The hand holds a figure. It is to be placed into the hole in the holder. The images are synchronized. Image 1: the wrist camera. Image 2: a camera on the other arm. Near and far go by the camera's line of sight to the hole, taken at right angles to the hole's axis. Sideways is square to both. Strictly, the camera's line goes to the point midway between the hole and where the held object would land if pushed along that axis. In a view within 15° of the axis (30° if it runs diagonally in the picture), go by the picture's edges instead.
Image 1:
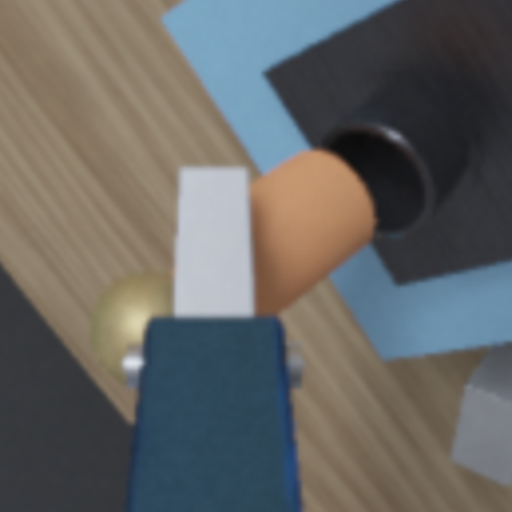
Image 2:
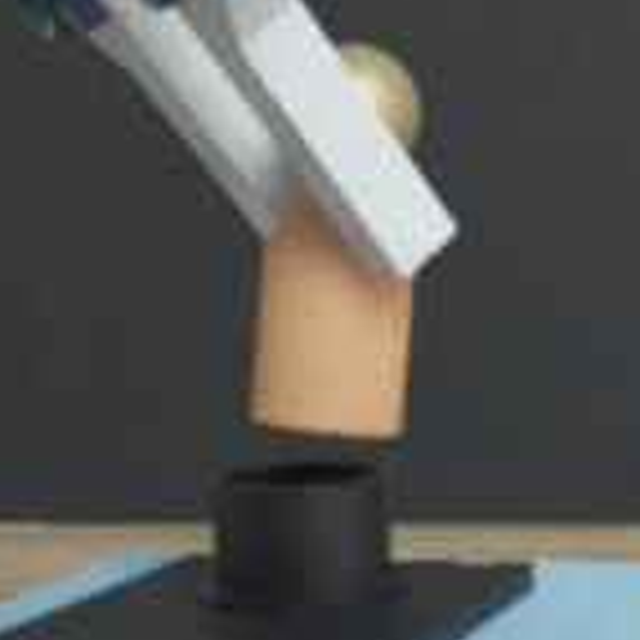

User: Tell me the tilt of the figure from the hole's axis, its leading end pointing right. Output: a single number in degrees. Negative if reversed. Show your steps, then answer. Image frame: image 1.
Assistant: Leading end at x=330, y=200
30 mm back along its center line: x=200, y=294
If it were straight, that would be at x=223, y=309
The difference has a component of 27.0 px left
At about 6.81 px/mm, that's 27.0 / 6.81 = 4.0 mm
Its rear end leans asin(4.0 / 30) = 8° that way, so its leading end points right
Answer: 8
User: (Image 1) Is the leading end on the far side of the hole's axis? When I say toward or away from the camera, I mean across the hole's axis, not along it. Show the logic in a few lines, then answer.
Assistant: Image 1: leading end at x=330, y=200, hole at x=373, y=182
Image 2: leading end at x=324, y=428, hole at x=299, y=474
Let g be the gap along the axis, d the offset away from image 1's camera, and s the offset to the right in image 1
s ≈ -3.0 mm
In image 1 it looks 7.1 mm out along the axis: 0.7 g + 0.71 d + 0.01 s = 7.1
In image 2 it looks 5.6 mm out along the axis: 0.99 g + 0.14 d + 0.01 s = 5.6
Solving: g = 5.0 mm, d = 5.2 mm
Answer: yes
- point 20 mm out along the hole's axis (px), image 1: x=309, y=250
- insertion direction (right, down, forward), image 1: [0.60, -0.53, 0.60]
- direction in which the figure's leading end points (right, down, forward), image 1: [0.71, -0.47, 0.52]
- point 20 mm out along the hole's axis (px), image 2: x=291, y=315
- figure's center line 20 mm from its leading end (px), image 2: x=338, y=272
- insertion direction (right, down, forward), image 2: [0.04, 0.99, 0.13]
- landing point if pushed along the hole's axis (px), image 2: x=326, y=467
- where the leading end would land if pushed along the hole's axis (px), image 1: x=345, y=185
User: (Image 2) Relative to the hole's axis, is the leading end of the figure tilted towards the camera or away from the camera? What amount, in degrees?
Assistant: 3° towards
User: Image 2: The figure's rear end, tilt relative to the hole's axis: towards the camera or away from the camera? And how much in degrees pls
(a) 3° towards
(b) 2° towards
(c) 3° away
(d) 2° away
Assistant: c
